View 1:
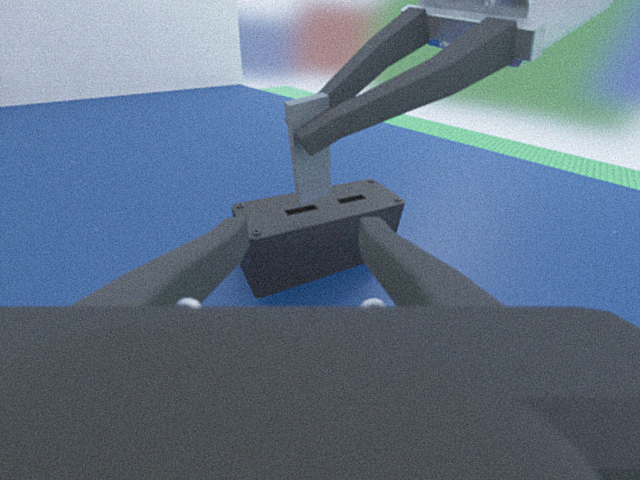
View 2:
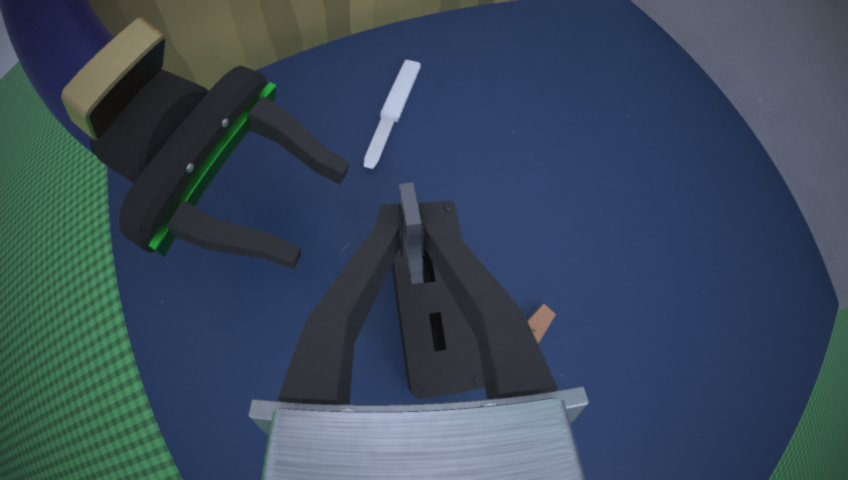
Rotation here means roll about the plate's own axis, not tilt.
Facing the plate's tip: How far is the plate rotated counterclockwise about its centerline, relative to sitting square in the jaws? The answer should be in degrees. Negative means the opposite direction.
-7
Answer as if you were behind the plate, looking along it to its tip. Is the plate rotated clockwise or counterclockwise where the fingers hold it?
counterclockwise
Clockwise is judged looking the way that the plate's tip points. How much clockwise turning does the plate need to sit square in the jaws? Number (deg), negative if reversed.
+7
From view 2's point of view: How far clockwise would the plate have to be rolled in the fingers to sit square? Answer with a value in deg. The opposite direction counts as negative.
+7
